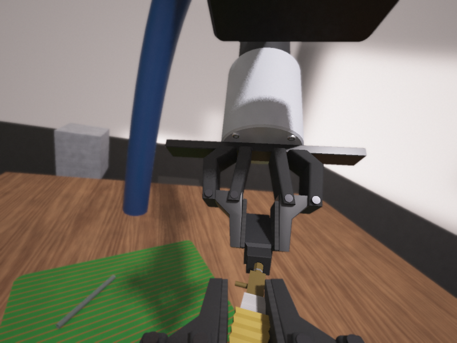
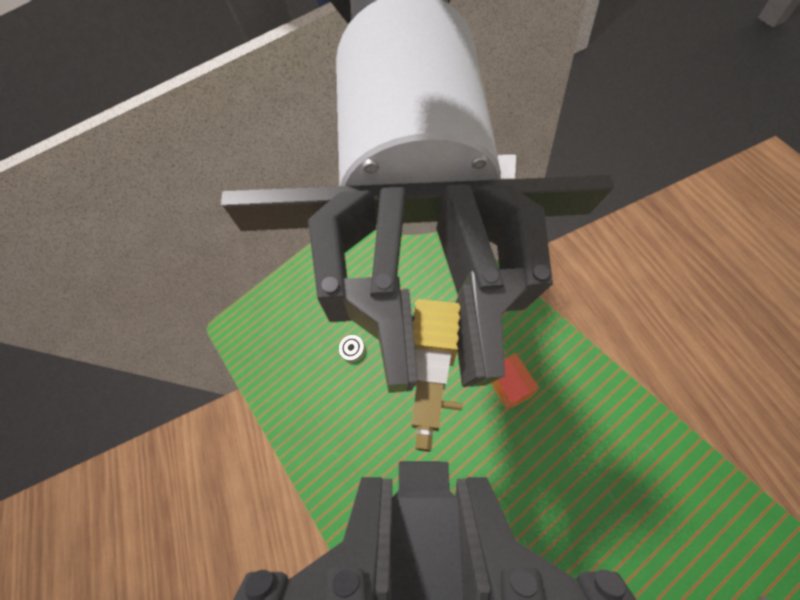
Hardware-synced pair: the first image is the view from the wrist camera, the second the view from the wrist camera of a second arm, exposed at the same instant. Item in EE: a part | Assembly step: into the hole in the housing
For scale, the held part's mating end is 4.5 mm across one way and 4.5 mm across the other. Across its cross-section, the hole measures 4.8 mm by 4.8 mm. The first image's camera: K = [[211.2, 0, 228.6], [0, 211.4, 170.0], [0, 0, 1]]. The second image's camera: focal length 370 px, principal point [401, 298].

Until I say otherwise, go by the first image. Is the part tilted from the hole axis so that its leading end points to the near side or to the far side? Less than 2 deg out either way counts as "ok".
near side
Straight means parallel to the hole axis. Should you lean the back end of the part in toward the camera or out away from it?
toward
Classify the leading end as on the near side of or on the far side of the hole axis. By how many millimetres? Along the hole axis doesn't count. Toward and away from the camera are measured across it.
3.1 mm to the near side
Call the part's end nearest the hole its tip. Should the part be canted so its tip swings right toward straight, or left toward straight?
Left
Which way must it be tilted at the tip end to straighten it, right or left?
left
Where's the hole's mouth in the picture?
[258, 265]
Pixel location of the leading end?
[258, 265]
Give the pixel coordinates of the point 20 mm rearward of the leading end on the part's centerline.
[253, 303]
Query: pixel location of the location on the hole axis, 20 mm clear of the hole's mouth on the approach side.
[259, 300]
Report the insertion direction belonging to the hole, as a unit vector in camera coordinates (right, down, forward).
[0.10, -0.36, 0.93]
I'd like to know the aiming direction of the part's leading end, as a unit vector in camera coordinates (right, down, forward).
[0.23, -0.43, 0.87]
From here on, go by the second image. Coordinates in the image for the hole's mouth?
[422, 462]
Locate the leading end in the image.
[423, 450]
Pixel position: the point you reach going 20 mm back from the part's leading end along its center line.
[430, 378]
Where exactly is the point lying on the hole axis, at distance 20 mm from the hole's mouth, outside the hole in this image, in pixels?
[420, 388]
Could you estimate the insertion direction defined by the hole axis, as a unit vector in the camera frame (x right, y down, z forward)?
[0.00, 0.90, -0.44]
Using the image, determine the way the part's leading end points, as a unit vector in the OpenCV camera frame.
[-0.13, 0.85, -0.51]
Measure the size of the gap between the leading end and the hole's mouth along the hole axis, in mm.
2.9
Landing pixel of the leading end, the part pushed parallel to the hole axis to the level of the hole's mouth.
[423, 461]
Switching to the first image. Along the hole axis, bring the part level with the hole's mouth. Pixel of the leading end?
[258, 261]
